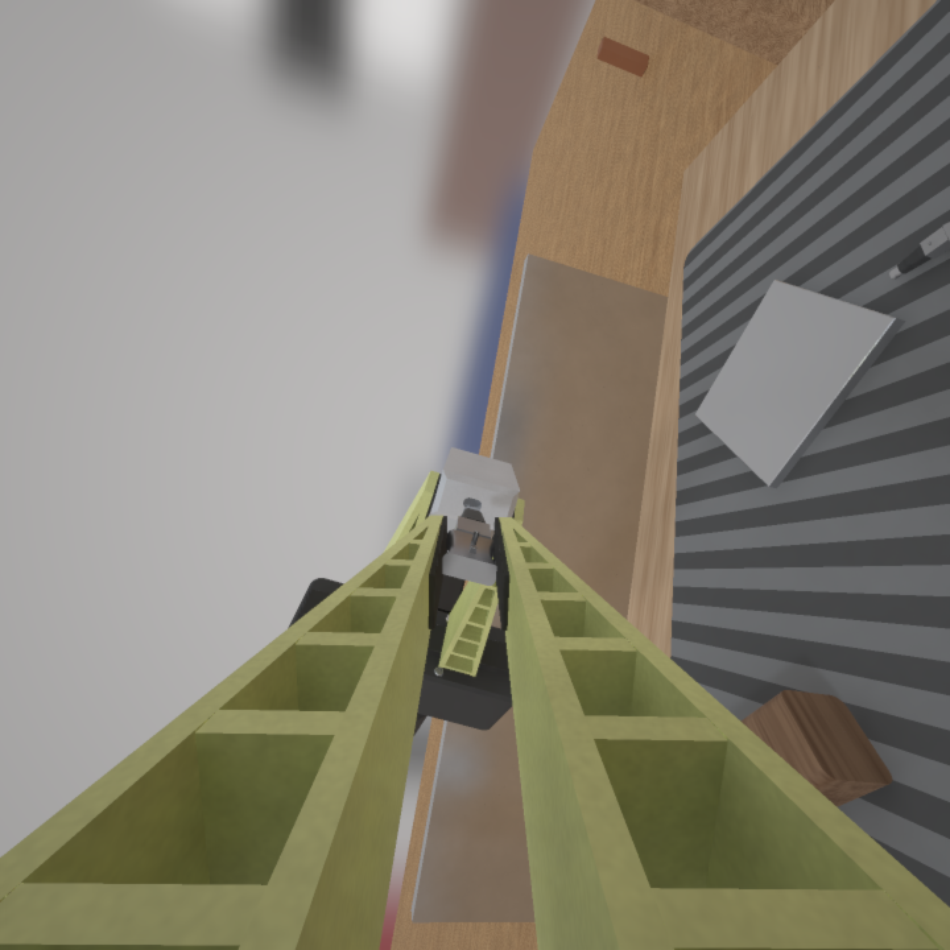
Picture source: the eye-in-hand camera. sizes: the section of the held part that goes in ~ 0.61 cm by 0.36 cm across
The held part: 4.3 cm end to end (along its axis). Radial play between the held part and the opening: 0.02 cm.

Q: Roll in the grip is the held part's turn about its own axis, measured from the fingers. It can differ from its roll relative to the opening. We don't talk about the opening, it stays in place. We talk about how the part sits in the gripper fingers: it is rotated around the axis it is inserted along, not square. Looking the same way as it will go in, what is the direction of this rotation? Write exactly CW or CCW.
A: CW
